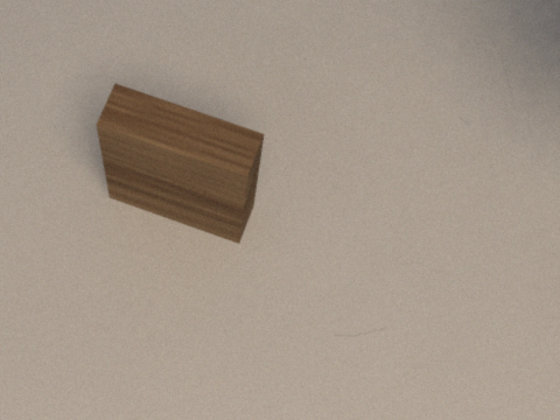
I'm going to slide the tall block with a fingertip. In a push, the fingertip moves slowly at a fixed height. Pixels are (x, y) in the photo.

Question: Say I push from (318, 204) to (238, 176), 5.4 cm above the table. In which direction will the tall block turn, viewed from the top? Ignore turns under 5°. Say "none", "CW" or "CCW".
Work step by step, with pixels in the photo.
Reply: In the photo, it goes mostly left.
The center of mass is at (180, 168). Projected to the push's height, it's at (180, 157).
The push's line passes through the center of mass.
Pushing left, through the center of mass, slides it with almost no turn.
Answer: none
